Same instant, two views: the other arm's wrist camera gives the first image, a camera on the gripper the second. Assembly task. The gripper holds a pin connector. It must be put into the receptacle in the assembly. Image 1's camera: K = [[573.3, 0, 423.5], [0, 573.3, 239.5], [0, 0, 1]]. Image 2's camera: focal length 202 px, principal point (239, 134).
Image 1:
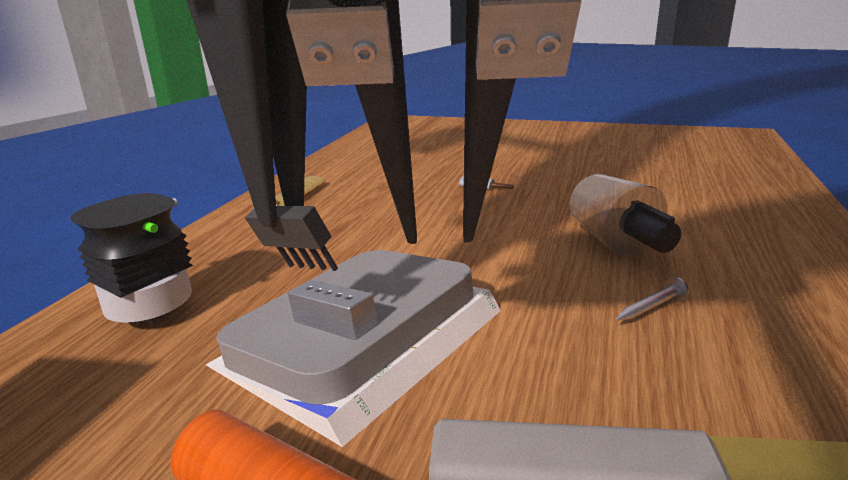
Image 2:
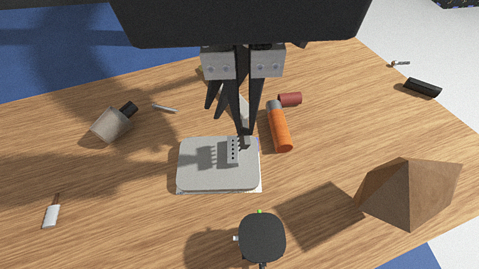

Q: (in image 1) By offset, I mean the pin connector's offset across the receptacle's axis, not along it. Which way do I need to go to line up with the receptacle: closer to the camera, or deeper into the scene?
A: Deeper into the scene.
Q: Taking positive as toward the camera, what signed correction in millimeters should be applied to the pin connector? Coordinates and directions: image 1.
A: -6.3 mm
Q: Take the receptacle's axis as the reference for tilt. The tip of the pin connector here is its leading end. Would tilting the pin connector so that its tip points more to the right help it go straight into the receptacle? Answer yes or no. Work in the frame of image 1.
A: no
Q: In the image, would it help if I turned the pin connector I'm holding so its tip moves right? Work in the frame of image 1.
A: No
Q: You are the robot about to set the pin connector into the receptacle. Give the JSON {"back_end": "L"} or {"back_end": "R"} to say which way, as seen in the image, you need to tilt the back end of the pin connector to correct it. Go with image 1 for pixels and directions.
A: {"back_end": "R"}
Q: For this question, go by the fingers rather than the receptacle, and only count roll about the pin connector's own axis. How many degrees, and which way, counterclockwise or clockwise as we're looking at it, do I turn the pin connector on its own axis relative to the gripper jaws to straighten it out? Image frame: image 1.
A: 5 degrees clockwise
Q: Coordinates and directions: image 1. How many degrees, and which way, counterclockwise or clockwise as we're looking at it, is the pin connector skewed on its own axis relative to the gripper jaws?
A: 5 degrees counterclockwise
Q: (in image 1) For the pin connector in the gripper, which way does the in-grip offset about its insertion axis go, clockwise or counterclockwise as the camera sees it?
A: counterclockwise
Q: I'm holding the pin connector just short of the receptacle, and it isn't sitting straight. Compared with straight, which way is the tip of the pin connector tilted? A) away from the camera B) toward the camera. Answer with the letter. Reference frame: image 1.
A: A
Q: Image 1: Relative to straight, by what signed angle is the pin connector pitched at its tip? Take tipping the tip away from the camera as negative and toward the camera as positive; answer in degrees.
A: -12°
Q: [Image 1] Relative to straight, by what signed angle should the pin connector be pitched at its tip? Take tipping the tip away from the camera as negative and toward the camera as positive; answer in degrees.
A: +12°
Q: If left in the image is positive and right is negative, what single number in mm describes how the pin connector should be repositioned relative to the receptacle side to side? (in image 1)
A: -3.4 mm
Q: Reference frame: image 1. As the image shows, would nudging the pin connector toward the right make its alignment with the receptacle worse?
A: No
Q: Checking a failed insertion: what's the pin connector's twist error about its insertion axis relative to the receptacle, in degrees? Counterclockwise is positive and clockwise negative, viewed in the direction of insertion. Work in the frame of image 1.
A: 5°
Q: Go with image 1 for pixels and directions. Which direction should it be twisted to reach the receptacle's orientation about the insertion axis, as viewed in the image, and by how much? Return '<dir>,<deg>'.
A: clockwise,5
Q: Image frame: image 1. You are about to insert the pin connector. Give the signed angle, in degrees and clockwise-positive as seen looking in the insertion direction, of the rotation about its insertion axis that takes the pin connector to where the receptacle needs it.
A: +5°
